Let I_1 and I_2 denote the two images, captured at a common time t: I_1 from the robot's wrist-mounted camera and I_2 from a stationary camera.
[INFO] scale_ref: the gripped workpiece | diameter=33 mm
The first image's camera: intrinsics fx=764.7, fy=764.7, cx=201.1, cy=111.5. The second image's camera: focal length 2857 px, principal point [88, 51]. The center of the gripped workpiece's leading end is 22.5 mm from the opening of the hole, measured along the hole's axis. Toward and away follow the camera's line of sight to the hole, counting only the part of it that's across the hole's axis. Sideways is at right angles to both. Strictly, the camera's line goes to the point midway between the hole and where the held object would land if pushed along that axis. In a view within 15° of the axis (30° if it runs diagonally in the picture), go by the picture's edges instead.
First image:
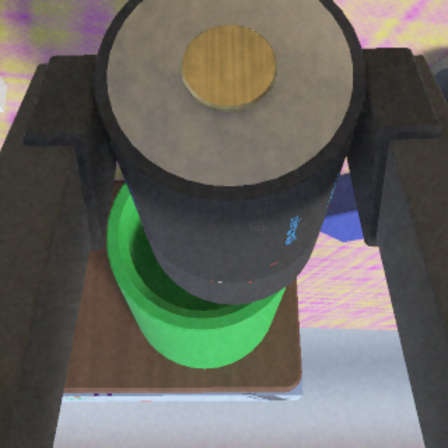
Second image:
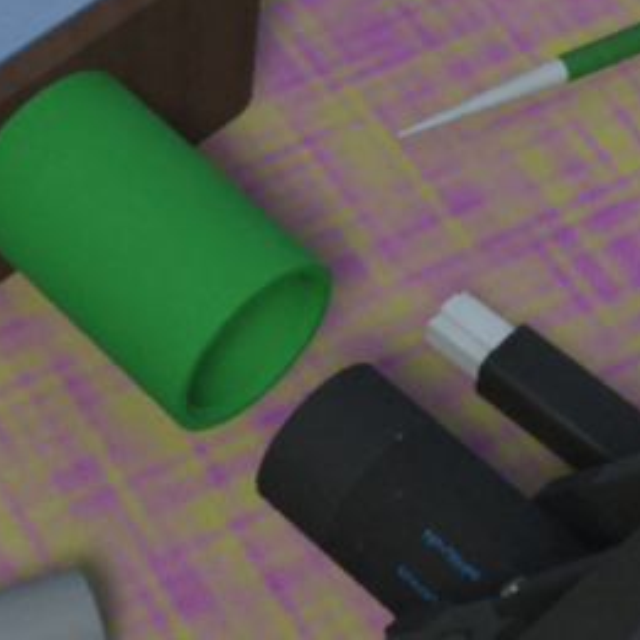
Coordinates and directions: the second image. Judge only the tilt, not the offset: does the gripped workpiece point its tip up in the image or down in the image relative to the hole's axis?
down
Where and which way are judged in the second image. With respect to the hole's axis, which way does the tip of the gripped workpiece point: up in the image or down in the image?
down
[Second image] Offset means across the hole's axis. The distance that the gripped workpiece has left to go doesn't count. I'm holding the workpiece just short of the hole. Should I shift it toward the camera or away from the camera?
I should shift it away from the camera.
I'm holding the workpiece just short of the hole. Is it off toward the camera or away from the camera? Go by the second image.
It's off toward the camera.
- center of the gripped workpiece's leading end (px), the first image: [232, 218]
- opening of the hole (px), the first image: [202, 232]
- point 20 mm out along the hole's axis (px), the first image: [201, 204]
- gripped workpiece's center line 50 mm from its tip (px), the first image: [230, 108]
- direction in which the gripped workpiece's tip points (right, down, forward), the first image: [0.04, 0.42, 0.91]
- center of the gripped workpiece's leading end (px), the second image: [314, 429]
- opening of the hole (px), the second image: [255, 348]
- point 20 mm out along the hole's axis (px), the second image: [326, 414]
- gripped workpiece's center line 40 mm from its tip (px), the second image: [469, 564]
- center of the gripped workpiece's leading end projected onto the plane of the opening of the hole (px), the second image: [234, 354]
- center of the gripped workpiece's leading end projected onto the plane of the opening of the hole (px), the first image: [229, 249]
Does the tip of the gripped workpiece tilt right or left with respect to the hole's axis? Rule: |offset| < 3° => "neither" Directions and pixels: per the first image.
neither
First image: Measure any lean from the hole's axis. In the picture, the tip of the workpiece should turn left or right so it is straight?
left
